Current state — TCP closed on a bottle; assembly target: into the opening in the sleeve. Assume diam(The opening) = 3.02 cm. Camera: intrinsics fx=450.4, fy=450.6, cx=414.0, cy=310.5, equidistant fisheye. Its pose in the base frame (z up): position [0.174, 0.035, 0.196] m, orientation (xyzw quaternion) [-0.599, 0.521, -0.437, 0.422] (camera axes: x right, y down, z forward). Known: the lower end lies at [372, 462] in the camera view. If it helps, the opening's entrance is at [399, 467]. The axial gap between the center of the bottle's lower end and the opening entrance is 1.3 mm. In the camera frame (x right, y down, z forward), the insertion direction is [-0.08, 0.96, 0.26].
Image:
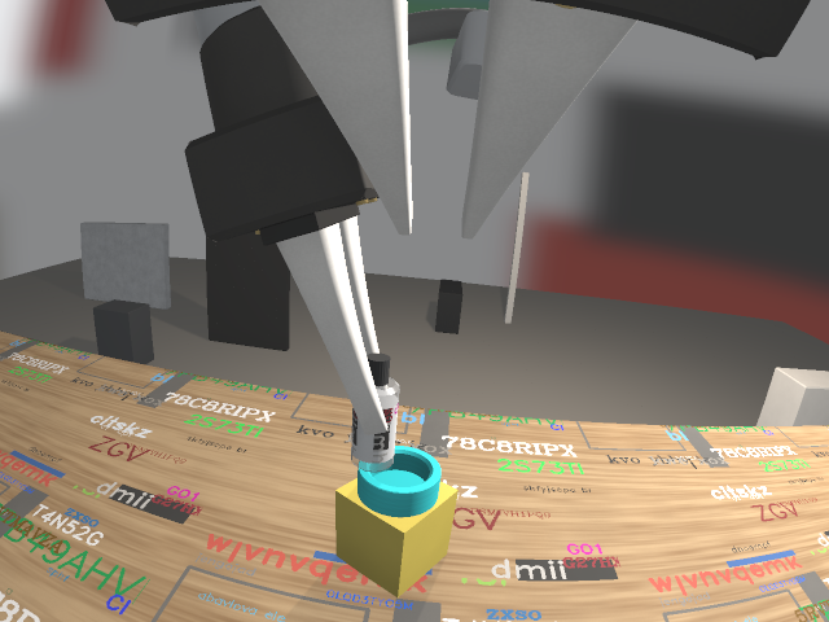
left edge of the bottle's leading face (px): [355, 460]
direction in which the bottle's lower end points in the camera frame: [-0.09, 0.96, 0.26]
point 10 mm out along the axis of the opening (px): [401, 450]
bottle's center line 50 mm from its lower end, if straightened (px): [377, 370]
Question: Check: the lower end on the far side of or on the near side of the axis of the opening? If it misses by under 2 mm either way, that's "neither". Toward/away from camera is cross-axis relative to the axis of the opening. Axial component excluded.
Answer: neither
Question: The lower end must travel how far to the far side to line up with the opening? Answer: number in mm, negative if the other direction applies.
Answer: -0.7
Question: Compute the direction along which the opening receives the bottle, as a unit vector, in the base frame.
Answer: [0.00, 0.00, -1.00]
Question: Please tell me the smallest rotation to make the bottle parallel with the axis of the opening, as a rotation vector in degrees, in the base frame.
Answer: [0, 0, 0]
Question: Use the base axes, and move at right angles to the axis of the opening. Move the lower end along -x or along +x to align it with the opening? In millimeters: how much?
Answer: +x, 0.5 mm
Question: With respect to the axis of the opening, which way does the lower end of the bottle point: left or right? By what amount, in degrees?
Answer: 0°
